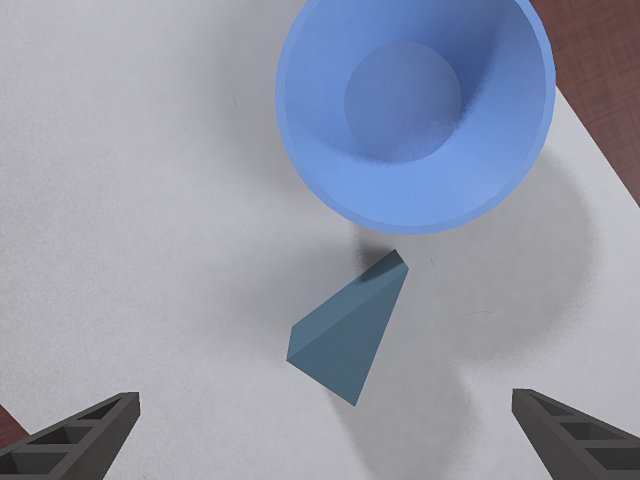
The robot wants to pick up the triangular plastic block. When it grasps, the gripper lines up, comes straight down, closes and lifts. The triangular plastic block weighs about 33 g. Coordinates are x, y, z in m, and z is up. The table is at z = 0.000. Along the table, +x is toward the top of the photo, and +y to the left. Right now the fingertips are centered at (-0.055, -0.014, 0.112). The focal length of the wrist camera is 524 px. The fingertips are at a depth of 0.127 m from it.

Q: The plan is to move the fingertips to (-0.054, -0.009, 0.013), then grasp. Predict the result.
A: It's held firmly, and lifts cleanly.

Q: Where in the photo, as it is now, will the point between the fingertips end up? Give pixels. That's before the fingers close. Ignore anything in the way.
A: (312, 287)

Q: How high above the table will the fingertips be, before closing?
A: 0.013 m

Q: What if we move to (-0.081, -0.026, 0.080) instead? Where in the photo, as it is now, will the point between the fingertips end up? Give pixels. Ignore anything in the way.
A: (363, 428)

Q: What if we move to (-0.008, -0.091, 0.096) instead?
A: (624, 200)
